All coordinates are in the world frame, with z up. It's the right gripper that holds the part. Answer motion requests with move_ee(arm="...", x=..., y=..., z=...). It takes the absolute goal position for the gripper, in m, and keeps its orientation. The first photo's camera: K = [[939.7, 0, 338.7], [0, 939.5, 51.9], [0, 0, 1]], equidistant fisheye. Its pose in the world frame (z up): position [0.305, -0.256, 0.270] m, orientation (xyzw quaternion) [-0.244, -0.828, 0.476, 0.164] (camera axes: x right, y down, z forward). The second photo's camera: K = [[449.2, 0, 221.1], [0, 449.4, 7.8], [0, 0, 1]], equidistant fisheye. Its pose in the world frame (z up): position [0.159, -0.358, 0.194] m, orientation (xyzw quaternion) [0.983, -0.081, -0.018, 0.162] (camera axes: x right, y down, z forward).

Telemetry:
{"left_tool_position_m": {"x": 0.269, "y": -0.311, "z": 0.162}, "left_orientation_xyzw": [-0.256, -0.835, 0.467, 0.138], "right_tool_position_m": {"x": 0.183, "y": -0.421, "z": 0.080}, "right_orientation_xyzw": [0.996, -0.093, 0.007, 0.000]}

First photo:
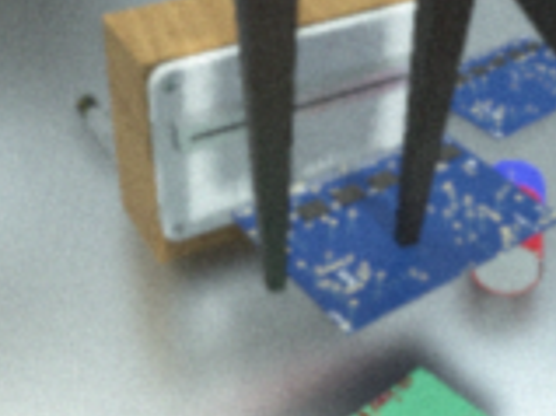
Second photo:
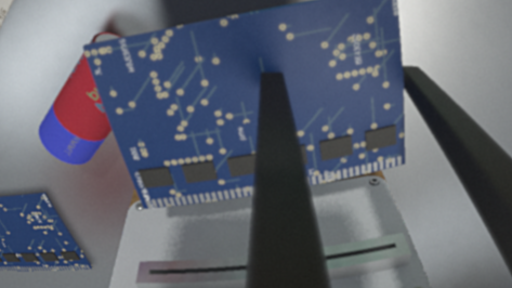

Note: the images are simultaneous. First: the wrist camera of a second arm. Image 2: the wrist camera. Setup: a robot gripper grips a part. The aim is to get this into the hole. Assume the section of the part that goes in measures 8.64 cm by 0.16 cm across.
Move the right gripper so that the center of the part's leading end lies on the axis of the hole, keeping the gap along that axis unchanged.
move_ee(arm="right", x=0.181, y=-0.421, z=0.088)

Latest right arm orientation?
[0.996, -0.093, 0.007, 0.000]
